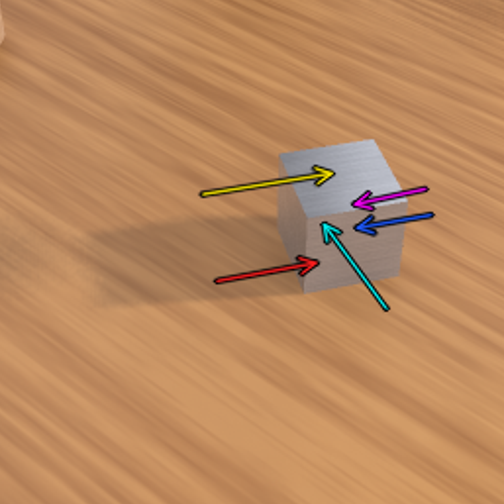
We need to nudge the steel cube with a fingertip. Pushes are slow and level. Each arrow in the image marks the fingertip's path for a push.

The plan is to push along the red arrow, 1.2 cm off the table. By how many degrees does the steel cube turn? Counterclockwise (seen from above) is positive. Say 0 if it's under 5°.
22

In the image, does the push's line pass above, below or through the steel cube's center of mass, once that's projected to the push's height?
Below it

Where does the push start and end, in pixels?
From (216, 281) to (315, 263)
